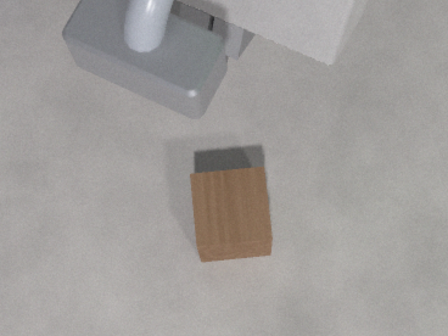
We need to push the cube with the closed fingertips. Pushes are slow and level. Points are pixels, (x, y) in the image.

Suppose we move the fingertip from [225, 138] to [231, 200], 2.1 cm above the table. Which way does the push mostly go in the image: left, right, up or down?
down

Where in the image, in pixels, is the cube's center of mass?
[231, 216]

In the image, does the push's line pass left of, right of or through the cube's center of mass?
Through it

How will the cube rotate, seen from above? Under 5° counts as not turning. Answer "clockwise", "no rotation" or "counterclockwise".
no rotation
